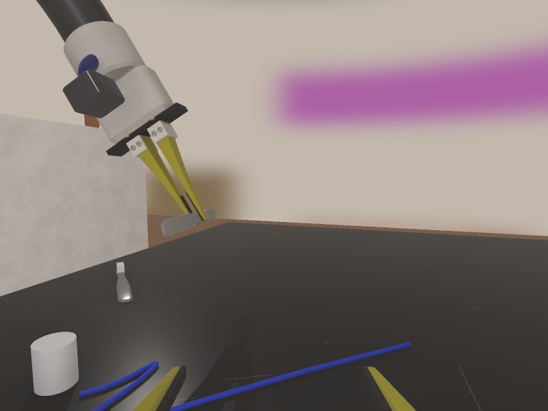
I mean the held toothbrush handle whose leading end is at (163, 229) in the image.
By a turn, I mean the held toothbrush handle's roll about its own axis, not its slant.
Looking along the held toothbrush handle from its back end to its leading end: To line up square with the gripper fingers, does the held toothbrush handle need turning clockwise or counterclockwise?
Clockwise

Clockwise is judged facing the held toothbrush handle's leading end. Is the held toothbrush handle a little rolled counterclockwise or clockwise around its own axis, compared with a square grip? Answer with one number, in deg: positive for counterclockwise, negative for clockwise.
-24

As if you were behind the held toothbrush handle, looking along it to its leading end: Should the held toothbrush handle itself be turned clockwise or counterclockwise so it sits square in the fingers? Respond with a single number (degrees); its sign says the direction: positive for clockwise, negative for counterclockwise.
24
